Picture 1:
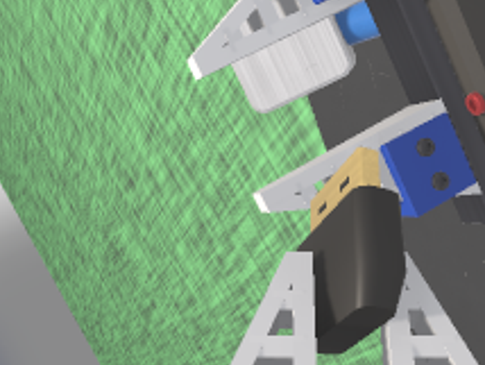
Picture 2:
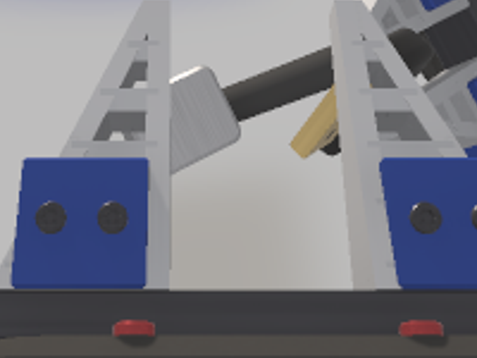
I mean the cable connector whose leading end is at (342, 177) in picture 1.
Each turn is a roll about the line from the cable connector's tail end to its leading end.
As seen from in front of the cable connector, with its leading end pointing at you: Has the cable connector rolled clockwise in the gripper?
no
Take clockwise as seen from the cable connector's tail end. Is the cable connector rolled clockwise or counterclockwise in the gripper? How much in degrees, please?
23.1 deg clockwise
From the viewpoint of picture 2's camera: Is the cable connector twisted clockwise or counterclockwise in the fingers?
counterclockwise
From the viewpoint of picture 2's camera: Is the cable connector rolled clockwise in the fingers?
no
